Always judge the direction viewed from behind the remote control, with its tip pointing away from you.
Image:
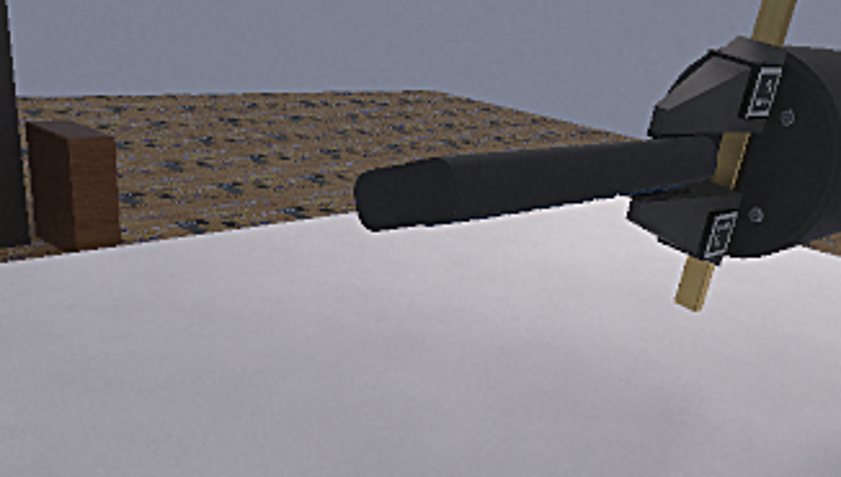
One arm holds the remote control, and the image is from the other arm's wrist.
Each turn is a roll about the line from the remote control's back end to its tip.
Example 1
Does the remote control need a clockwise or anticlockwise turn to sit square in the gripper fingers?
anticlockwise
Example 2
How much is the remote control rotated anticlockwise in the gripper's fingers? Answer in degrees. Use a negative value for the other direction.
-26
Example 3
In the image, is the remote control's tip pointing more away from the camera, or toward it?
toward
